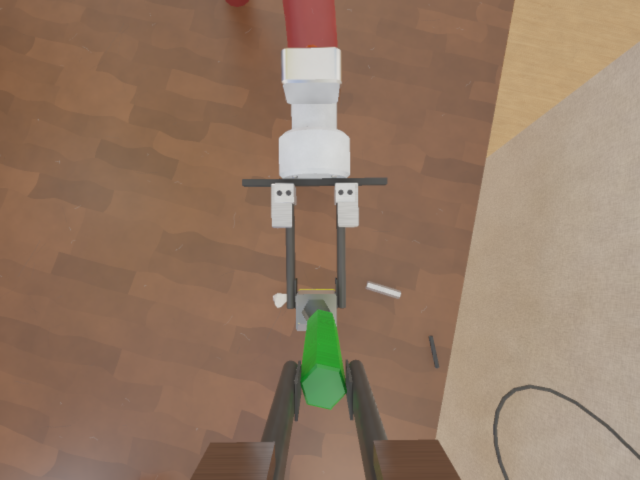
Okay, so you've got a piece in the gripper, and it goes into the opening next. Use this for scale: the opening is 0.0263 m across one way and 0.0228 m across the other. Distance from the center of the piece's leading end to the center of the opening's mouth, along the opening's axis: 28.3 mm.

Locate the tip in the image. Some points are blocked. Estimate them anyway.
(322, 323)
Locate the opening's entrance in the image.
(316, 312)
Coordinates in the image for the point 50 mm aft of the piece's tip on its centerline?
(322, 346)
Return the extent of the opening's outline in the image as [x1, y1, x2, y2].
[302, 299, 330, 325]
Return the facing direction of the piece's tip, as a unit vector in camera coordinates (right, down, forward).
[-0.01, -0.04, 1.00]
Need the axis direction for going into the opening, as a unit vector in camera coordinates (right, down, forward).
[0.00, 0.00, 1.00]
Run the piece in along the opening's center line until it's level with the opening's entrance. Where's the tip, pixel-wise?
(322, 314)
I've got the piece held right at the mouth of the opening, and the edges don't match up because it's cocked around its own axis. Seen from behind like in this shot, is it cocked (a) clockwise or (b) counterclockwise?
a
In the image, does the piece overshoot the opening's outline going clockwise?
Yes.
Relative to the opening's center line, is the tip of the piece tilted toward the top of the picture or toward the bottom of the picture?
Up
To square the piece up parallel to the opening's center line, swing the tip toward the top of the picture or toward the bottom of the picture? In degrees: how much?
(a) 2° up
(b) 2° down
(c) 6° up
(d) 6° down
b
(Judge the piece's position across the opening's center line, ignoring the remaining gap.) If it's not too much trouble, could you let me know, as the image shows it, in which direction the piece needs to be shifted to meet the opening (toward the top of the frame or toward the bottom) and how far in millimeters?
Toward the top of the frame, 2 mm
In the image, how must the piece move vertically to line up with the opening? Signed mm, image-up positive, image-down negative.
+2 mm
